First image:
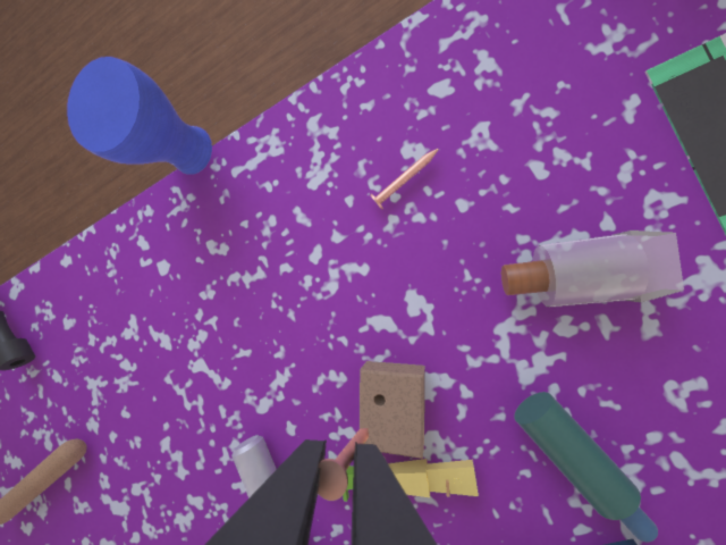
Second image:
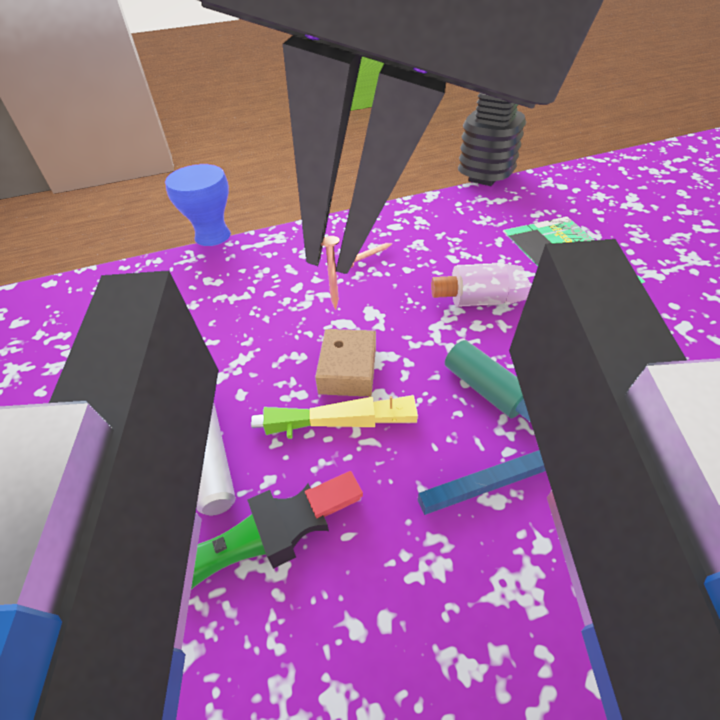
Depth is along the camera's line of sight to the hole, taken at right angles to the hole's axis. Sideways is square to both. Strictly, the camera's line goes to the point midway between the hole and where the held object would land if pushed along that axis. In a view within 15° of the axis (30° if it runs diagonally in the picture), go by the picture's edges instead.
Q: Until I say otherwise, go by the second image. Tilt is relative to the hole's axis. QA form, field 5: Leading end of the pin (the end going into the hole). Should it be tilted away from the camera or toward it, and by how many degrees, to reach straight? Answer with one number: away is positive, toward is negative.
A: 9°

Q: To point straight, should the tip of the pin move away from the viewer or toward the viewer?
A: away
